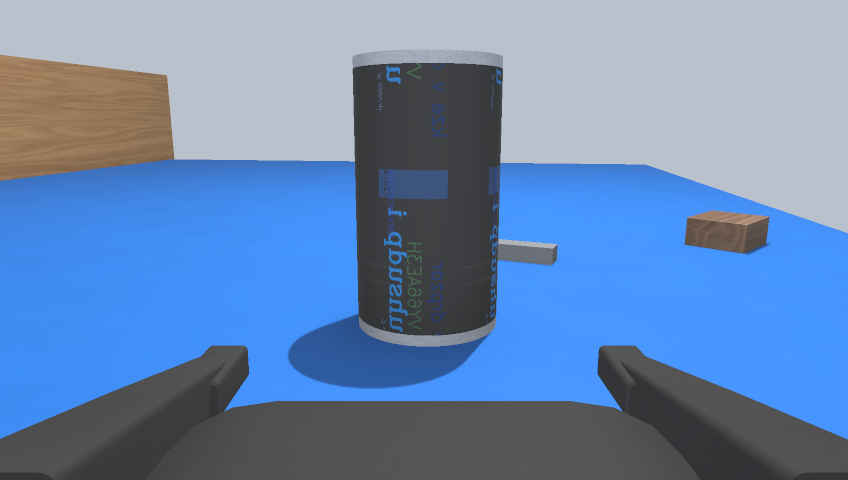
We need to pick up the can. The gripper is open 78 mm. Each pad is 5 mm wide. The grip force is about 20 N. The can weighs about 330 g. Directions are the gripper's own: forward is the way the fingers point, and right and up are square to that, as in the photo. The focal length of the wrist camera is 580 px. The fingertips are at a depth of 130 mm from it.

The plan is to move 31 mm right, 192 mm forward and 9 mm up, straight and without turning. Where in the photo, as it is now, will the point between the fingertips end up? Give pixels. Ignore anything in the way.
(480, 199)

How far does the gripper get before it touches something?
About 124 mm

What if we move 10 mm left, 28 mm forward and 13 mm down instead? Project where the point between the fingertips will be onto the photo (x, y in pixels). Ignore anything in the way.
(387, 361)

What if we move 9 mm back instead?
(423, 377)

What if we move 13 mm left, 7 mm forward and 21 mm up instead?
(367, 261)

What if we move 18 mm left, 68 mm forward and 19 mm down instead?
(371, 329)
